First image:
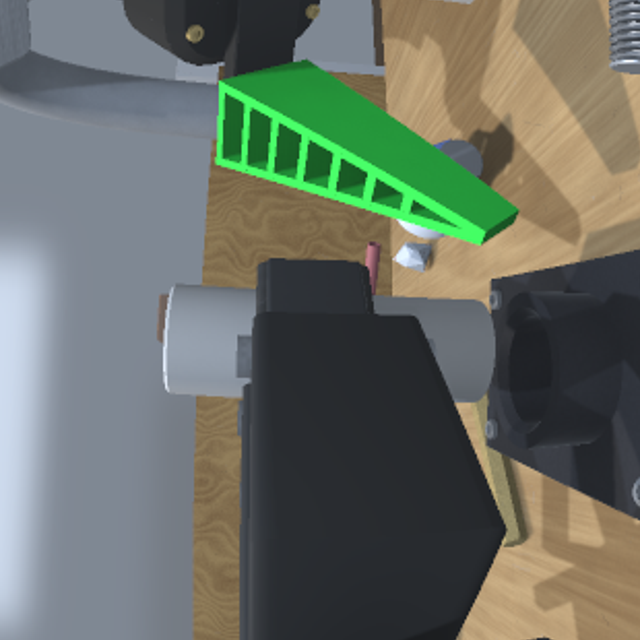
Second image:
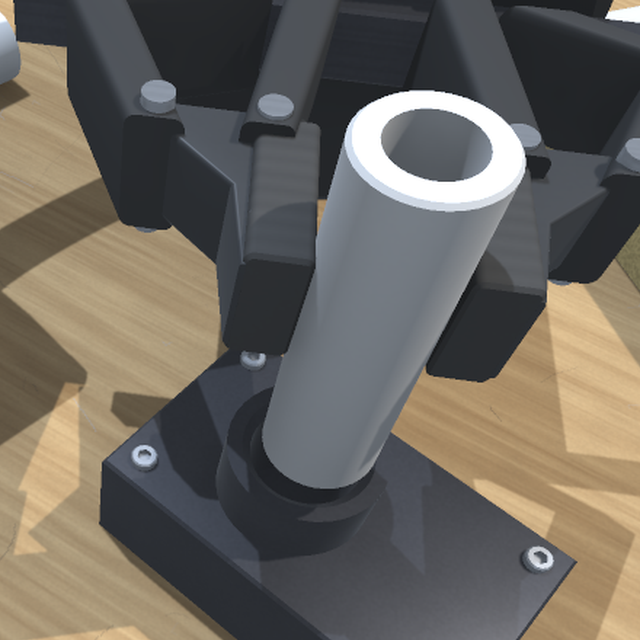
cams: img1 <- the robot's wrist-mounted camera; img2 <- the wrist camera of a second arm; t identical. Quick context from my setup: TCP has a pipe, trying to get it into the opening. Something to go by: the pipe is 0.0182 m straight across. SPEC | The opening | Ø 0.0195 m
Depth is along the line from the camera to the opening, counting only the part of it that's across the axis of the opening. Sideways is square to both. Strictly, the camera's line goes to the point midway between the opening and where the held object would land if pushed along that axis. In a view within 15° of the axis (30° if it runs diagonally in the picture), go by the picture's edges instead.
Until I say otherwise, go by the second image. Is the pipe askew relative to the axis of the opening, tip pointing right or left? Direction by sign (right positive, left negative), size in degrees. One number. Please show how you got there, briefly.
Tip at (319, 439)
50 mm back along its center line: (427, 165)
If it were straight, that would be at (443, 167)
The difference has a component of 15.2 px left
At about 9.79 px/mm, that's 15.2 / 9.79 = 1.6 mm
Its rear end leans asin(1.6 / 50) = 2° that way, so its tip points right
So: 2

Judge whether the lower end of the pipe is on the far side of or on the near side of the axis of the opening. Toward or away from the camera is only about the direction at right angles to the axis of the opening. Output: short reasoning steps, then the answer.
The second image: tip at (319, 439), opening at (309, 449)
The first image: tip at (474, 351), opening at (522, 370)
Let g be the gap along the axis, d the offset away from the second image's camera, and s the offset to the right in the second image
s ≈ 0.9 mm
In the second image it looks 2.0 mm out along the axis: 0.6 g + 0.8 d = 2.0
In the first image it looks 8.6 mm out along the axis: 0.9 g - 0.09 d + 0.42 s = 8.6
Solving: g = 8.7 mm, d = -4.0 mm
So: near side
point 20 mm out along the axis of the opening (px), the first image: (415, 372)
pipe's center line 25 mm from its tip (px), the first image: (335, 347)
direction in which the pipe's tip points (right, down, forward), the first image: [0.99, 0.06, 0.10]
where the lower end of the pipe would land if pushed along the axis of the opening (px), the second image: (306, 468)
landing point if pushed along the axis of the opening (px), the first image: (518, 350)

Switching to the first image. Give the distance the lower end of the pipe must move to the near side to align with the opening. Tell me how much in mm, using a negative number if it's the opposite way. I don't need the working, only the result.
1.8

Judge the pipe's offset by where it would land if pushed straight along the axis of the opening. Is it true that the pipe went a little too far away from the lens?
Yes
